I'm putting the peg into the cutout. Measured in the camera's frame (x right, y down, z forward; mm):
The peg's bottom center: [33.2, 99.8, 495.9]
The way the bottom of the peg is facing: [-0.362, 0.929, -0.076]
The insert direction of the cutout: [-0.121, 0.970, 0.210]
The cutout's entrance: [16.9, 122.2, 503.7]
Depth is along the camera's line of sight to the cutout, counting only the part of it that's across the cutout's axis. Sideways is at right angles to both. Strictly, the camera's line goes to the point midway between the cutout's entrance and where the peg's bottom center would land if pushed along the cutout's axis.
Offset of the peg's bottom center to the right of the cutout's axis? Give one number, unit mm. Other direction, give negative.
13.5
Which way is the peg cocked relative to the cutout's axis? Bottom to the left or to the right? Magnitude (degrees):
Left, 12.7 degrees
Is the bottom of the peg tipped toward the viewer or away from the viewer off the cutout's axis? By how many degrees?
Toward, 17.7 degrees
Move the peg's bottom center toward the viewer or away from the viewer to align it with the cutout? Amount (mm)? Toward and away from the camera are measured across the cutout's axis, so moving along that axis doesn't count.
Away, 1.4 mm
